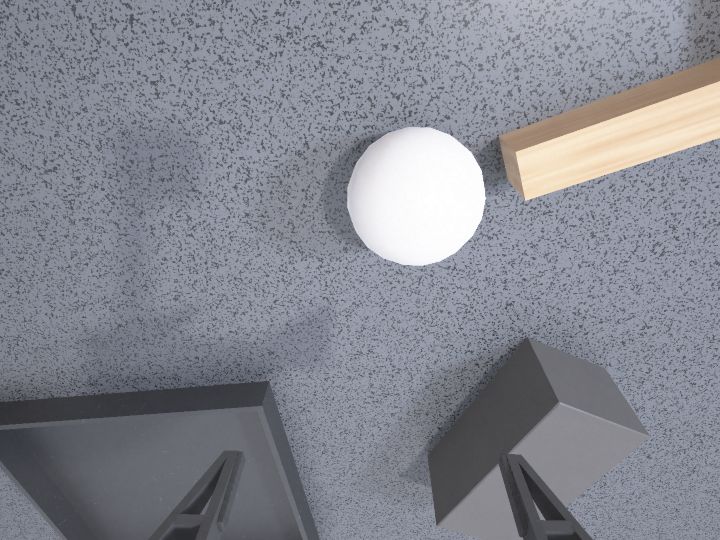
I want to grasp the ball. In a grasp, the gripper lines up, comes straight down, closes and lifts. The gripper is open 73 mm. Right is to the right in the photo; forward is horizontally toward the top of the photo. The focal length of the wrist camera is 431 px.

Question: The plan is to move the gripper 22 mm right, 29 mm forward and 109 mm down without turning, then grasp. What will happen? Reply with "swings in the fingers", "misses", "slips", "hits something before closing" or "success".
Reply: slips

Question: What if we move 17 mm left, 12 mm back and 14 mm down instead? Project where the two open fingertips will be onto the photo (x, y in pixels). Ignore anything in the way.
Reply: (210, 440) and (431, 443)

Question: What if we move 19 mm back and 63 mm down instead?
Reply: (287, 356) and (454, 358)

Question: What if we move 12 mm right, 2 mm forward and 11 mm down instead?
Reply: (292, 421) and (532, 423)

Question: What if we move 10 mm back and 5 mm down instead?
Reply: (253, 461) and (489, 464)
